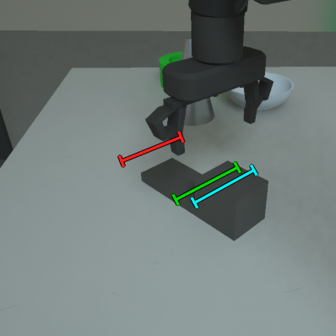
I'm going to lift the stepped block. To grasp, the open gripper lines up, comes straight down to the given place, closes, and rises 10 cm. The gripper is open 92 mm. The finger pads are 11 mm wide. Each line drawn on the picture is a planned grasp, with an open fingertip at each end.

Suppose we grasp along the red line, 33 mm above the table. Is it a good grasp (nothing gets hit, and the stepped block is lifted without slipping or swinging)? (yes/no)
no
